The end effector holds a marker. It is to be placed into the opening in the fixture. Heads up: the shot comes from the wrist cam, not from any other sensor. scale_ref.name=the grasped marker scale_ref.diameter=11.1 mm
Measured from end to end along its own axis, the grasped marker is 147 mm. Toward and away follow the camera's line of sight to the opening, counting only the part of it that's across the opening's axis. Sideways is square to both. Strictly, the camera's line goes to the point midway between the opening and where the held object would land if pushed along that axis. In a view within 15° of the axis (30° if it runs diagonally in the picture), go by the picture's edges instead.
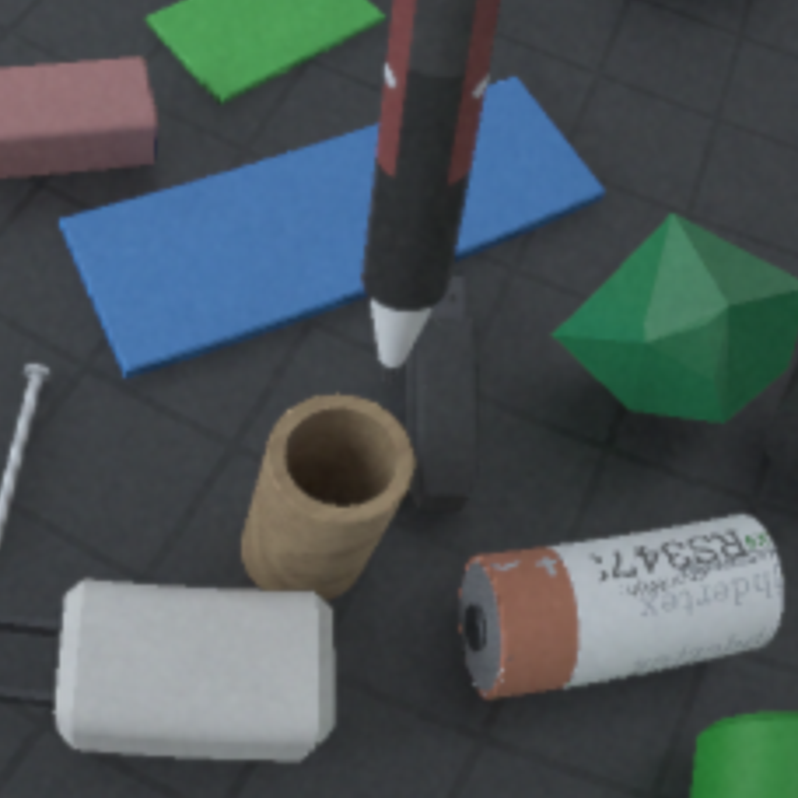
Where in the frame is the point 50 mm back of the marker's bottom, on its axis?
(430, 118)
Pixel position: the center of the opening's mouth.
(341, 456)
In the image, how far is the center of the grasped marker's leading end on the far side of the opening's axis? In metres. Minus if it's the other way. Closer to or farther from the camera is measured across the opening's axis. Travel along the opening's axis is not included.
0.0028
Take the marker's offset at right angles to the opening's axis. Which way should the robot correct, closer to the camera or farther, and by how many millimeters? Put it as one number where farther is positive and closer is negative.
-2.8 mm
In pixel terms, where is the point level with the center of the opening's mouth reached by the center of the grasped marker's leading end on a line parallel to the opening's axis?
(361, 446)
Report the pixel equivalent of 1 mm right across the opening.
6.6
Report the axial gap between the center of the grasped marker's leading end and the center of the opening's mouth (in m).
0.0230 m
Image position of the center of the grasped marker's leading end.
(388, 381)
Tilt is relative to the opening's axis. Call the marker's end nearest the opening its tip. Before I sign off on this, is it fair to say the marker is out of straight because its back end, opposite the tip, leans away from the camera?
Yes
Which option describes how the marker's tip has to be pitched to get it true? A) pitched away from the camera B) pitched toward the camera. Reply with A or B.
A
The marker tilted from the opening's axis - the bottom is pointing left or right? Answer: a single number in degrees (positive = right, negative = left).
7
